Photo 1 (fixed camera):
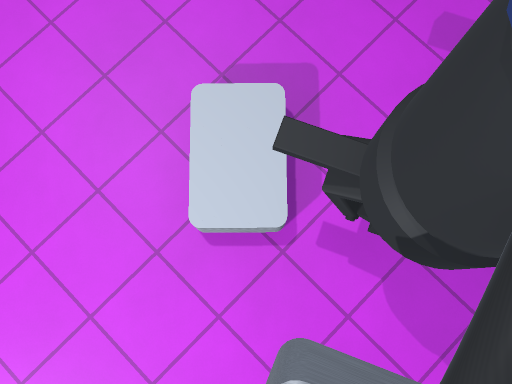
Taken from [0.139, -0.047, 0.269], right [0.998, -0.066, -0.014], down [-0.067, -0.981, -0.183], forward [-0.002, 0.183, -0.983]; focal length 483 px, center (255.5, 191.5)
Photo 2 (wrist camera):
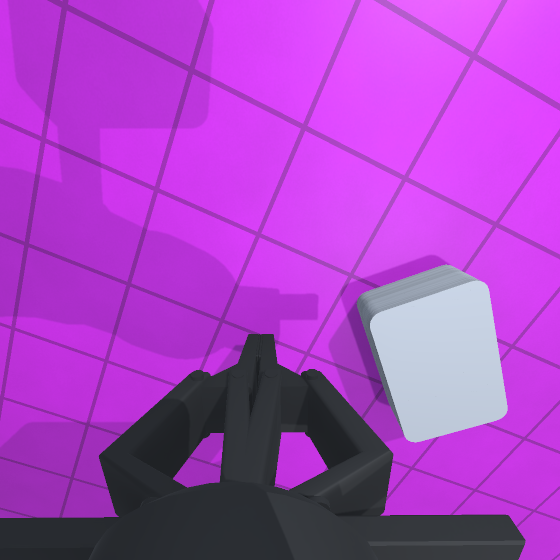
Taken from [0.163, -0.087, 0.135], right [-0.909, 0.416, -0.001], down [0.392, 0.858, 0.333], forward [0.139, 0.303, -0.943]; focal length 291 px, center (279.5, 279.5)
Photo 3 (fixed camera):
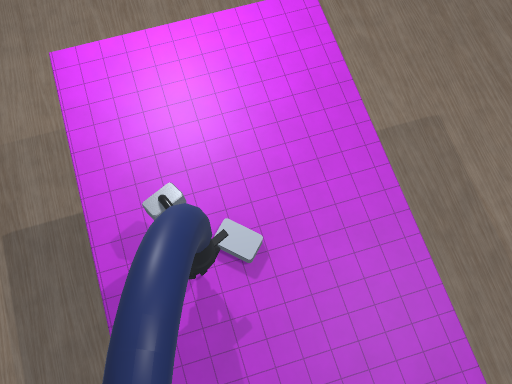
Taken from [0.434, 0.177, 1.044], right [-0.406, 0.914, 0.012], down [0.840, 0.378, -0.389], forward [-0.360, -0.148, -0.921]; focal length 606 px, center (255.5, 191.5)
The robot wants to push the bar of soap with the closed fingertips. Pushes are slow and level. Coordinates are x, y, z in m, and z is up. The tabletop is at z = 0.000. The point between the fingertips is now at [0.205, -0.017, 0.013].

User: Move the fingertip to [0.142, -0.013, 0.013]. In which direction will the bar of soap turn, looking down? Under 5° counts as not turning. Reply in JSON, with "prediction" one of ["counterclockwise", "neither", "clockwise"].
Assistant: {"prediction": "clockwise"}

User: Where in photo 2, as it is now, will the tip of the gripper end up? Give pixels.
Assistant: [388, 311]

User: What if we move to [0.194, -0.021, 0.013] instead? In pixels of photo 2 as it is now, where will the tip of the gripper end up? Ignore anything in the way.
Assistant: [279, 337]

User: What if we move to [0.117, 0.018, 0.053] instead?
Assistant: [520, 405]
